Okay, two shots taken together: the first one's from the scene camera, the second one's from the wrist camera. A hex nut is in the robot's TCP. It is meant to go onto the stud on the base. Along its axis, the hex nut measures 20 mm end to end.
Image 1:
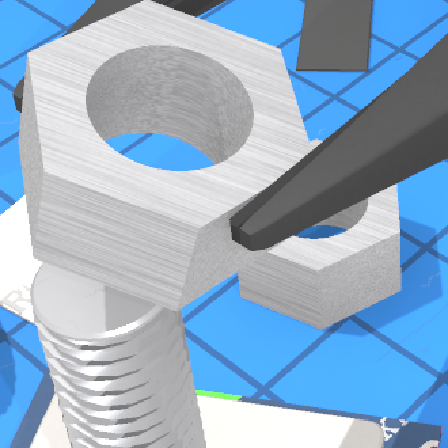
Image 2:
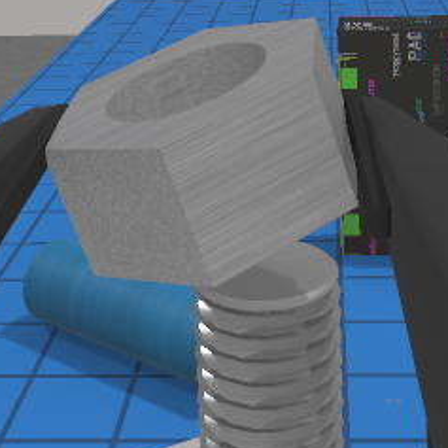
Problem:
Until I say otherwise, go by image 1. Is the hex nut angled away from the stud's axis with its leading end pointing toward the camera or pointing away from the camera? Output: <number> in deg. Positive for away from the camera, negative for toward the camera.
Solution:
11
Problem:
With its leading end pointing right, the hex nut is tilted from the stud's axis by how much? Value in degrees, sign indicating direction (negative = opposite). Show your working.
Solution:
Leading end at [151, 192]
20 mm back along its center line: [170, 107]
If it were straight, that would be at [133, 93]
The difference has a component of 32.9 px right
At about 6.93 px/mm, that's 32.9 / 6.93 = 4.7 mm
Its top leans asin(4.7 / 20) = 14° that way, so its leading end points left
Answer: -14
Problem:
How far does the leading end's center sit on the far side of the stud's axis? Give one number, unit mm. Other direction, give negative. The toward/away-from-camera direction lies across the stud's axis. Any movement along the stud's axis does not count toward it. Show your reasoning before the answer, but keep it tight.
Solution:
Image 1: leading end at [151, 192], stud at [101, 280]
Image 2: leading end at [232, 202], stud at [265, 267]
Let g be the gap along the axis, d the offset away from image 1's camera, and s the offset to the right in image 1
s ≈ 10.4 mm
In image 1 it looks 11.4 mm out along the axis: 0.69 g + 0.72 d - 0.03 s = 11.4
In image 2 it looks 9.4 mm out along the axis: 0.9 g - 0.26 d - 0.35 s = 9.4
Solving: g = 15.0 mm, d = 1.9 mm
Answer: 1.9
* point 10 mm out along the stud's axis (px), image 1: [91, 237]
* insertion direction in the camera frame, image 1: [0.03, 0.77, 0.64]
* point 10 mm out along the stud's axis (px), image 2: [263, 208]
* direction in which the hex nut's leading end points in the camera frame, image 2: [0.31, 0.92, 0.24]
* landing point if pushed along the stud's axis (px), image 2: [235, 297]
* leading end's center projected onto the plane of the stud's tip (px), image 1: [163, 258]
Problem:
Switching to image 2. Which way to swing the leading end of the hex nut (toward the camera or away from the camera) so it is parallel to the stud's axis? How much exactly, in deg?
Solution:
5° toward
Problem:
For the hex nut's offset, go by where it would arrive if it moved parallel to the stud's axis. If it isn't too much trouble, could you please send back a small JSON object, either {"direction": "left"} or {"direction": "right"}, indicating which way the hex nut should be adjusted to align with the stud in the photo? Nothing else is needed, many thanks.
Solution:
{"direction": "right"}
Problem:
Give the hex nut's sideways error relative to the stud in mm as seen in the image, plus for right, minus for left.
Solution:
-4.8 mm
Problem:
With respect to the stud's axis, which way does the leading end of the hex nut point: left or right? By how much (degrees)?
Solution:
17° right
